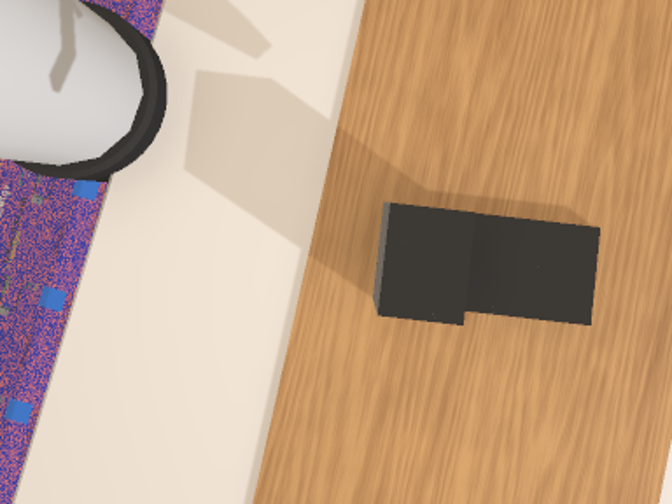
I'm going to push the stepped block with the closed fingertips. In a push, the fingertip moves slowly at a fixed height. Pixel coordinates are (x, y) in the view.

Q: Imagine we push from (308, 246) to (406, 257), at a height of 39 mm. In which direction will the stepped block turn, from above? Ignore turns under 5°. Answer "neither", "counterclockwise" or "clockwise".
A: neither
